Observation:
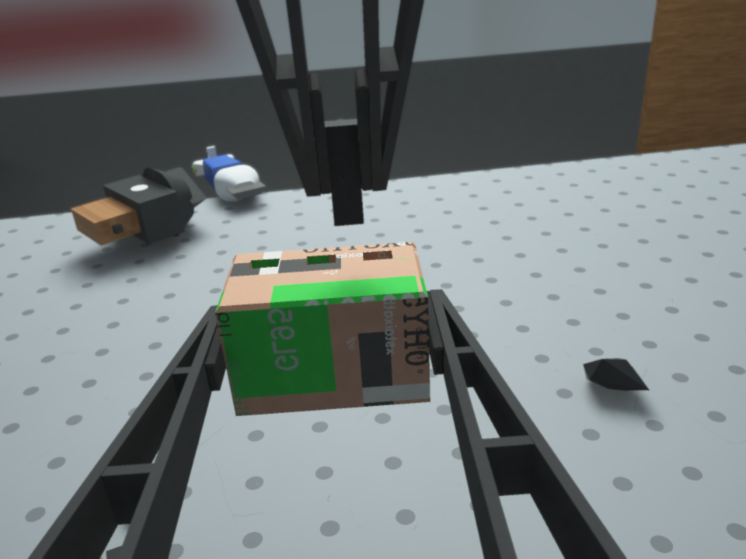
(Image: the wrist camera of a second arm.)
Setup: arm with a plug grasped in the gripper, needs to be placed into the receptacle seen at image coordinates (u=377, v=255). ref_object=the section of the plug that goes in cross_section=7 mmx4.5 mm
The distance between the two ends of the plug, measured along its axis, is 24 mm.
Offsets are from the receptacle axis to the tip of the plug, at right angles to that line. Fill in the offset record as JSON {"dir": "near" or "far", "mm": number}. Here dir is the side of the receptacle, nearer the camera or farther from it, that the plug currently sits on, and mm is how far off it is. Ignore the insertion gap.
{"dir": "near", "mm": 5.2}

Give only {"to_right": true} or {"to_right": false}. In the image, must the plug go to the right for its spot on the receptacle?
{"to_right": true}
